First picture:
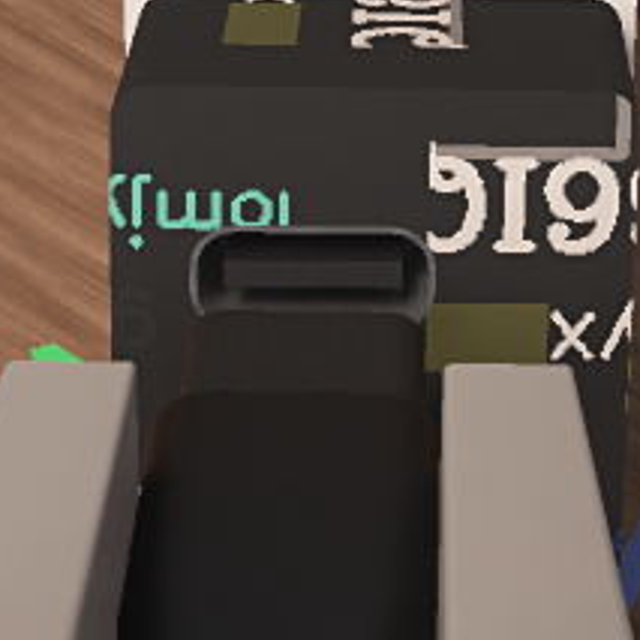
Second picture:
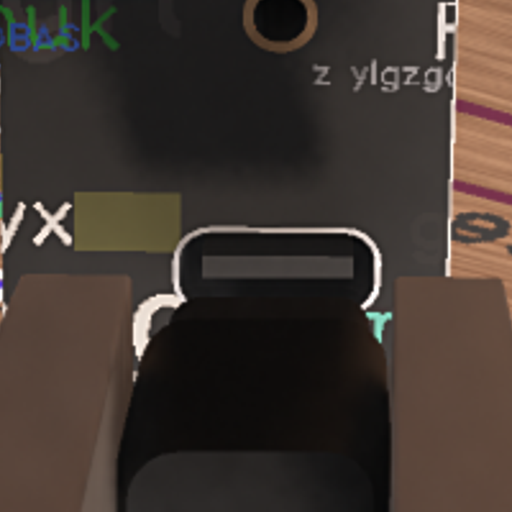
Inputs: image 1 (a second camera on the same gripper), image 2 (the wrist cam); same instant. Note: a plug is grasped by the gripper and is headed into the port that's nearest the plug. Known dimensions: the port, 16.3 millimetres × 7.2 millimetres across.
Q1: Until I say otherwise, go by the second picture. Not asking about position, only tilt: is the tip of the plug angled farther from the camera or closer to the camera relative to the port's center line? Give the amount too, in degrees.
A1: 9 degrees farther
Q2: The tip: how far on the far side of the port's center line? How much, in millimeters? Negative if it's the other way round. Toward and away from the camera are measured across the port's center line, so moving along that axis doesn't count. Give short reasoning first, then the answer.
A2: The second picture: tip at (269, 336), port at (277, 271)
The first picture: tip at (307, 350), port at (313, 279)
Let g be the gap along the axis, d the offset away from the second picture's camera, and s the offset to the right in the second picture
s ≈ -0.1 mm
In the second picture it looks 5.0 mm out along the axis: 0.46 g + 0.89 d = 5.0
In the first picture it looks 4.6 mm out along the axis: 0.44 g - 0.9 d = 4.6
Solving: g = 10.7 mm, d = 0.1 mm
Final answer: 0.1
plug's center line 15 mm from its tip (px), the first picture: (293, 497)
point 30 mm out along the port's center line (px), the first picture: (290, 502)
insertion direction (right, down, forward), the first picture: [-0.06, -0.25, 0.97]
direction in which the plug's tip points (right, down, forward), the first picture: [-0.04, -0.40, 0.92]
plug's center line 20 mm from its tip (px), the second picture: (259, 437)
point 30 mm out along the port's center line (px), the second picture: (257, 471)
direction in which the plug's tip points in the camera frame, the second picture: [-0.08, -0.10, 0.99]
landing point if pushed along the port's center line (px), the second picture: (275, 272)
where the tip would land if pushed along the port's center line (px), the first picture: (314, 278)
